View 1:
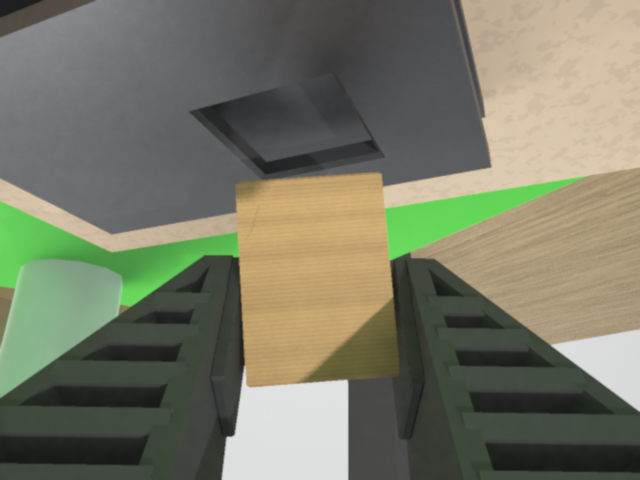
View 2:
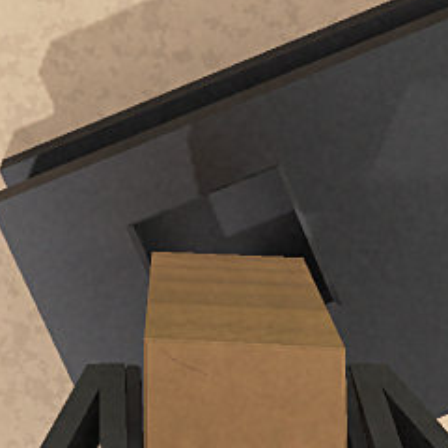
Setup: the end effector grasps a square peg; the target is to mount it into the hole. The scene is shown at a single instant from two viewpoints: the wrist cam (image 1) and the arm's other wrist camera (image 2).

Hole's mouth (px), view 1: (293, 136)
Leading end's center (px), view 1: (308, 192)
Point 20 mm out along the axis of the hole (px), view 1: (289, 231)
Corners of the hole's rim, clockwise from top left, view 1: (196, 113), (331, 77), (379, 156), (265, 178)
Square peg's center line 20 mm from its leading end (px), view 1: (317, 305)
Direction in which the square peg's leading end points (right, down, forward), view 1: [-0.08, -0.99, 0.14]
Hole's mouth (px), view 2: (234, 267)
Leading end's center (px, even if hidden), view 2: (227, 333)
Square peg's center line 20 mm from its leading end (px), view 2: (237, 400)
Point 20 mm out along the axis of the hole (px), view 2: (257, 349)
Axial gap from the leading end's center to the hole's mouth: 13.3 mm
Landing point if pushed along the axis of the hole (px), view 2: (215, 279)
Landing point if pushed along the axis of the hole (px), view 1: (310, 129)

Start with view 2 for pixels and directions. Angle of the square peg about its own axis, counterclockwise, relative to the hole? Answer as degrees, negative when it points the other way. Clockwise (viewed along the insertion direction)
-23

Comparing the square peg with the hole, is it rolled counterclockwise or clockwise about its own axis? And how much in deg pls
23 deg clockwise

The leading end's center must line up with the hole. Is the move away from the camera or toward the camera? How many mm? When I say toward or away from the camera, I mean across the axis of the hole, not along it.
1.4 mm toward

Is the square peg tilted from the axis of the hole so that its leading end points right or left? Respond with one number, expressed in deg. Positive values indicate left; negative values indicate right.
-2

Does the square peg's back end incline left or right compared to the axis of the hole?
Left

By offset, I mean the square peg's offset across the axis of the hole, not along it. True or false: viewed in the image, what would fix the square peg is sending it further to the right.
True

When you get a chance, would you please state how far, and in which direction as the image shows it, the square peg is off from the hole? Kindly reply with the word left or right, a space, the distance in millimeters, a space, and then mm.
left 3.8 mm

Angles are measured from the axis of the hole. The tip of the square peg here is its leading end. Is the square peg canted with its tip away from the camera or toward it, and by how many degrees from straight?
Tip away from the camera, 15°

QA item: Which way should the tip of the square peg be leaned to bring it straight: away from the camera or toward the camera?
The tip should be leaned 15° toward the camera.

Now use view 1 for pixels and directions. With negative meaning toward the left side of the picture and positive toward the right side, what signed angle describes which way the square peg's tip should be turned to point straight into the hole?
+6°

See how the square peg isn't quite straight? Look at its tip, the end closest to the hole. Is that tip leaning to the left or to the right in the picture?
Left
